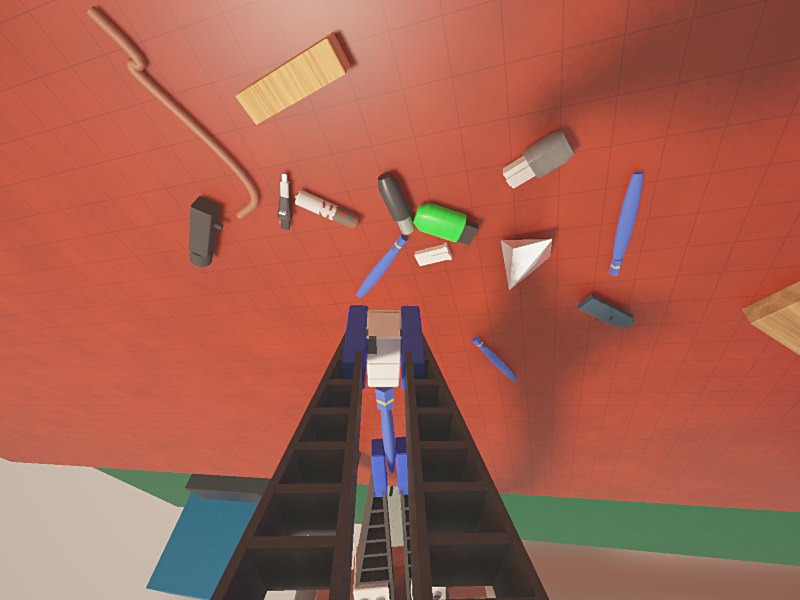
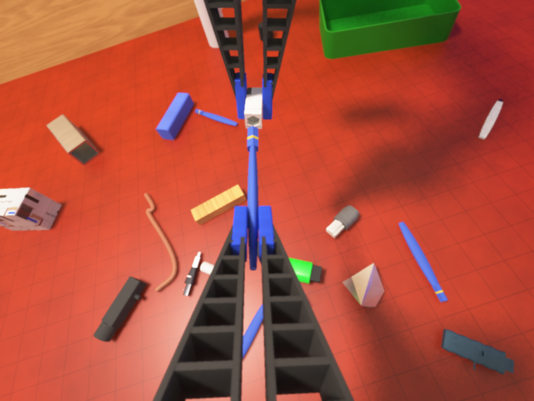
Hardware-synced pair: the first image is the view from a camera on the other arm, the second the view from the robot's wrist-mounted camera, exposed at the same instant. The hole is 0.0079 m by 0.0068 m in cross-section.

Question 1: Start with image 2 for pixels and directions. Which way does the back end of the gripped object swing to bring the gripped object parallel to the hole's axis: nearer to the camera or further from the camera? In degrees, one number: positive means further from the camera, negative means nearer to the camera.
-2
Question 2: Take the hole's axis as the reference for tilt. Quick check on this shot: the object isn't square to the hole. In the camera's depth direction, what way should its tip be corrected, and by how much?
Away from the camera, 2°
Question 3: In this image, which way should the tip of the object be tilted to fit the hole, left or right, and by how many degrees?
Right, 3 degrees
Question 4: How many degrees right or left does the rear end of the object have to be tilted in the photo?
3° left.
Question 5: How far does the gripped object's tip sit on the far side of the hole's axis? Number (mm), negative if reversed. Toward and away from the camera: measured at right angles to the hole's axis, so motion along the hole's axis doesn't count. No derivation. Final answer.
0
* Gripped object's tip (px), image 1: (383, 384)
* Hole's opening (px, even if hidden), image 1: (383, 372)
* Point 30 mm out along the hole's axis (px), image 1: (383, 417)
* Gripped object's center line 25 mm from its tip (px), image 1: (387, 417)
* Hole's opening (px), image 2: (253, 121)
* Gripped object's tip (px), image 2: (252, 130)
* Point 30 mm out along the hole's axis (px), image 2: (250, 161)
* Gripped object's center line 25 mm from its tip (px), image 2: (252, 165)
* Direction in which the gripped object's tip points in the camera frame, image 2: [-0.03, -0.87, 0.49]
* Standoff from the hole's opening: 7 mm
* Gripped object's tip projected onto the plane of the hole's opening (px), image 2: (253, 121)
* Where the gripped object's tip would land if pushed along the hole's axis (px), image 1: (383, 372)
